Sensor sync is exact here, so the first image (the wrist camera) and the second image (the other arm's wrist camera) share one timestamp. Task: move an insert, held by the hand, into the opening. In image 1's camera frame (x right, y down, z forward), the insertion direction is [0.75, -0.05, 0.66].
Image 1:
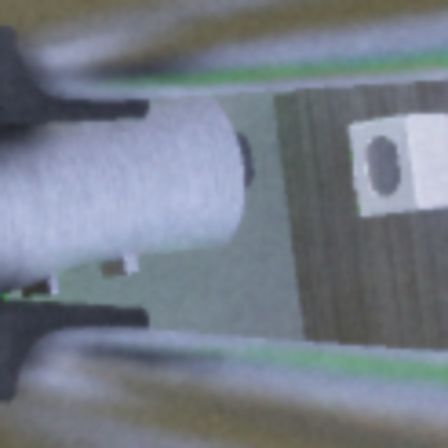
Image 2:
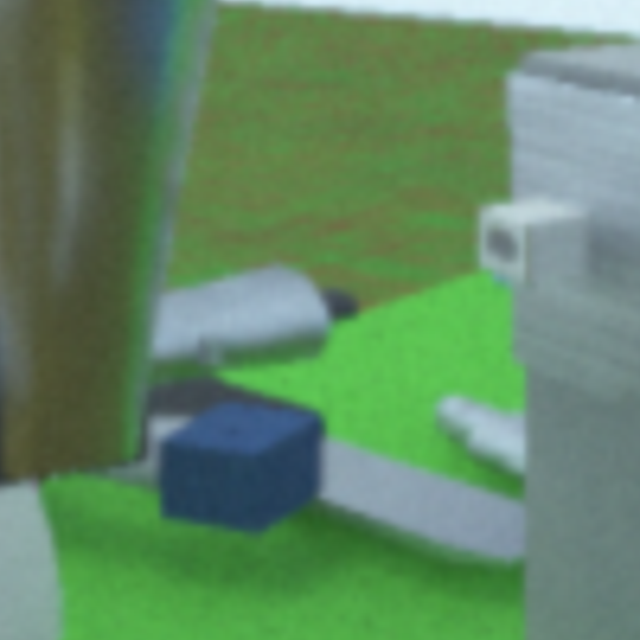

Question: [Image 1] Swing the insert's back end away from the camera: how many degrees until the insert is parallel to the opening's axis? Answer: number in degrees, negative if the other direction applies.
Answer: +0.4
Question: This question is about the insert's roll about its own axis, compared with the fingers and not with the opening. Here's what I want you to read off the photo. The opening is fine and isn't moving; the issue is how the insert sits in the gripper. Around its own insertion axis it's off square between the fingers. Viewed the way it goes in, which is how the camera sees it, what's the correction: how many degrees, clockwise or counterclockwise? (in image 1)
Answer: 6.7 degrees clockwise
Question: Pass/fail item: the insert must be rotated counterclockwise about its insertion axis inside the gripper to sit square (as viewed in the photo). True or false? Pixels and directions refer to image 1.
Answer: False
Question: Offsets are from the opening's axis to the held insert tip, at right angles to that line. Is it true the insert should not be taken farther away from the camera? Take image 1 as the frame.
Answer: Yes
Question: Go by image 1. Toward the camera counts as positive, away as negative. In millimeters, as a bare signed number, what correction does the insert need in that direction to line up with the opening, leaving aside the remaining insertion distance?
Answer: 4.0
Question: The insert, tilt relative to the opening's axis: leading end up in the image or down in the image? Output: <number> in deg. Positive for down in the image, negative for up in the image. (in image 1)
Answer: -4.2
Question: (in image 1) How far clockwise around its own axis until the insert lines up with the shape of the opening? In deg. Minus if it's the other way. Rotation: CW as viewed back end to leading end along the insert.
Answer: +0.1
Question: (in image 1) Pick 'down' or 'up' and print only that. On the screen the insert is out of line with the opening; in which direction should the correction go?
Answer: down
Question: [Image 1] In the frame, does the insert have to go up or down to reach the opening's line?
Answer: It has to go down in the frame.
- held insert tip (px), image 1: (239, 160)
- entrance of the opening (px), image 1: (382, 166)
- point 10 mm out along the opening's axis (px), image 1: (327, 170)
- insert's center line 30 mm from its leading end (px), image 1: (24, 201)
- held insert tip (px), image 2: (344, 303)
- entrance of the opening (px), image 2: (502, 246)
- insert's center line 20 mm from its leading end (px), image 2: (173, 336)
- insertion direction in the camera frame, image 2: [0.83, -0.15, 0.54]
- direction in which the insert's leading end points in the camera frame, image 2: [0.78, -0.16, 0.60]
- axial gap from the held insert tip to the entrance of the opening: 18.3 mm
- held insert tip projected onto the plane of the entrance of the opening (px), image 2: (493, 278)
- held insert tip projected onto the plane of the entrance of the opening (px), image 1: (344, 153)
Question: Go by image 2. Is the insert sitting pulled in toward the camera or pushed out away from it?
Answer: Pushed out away from the camera, 2.8 mm.
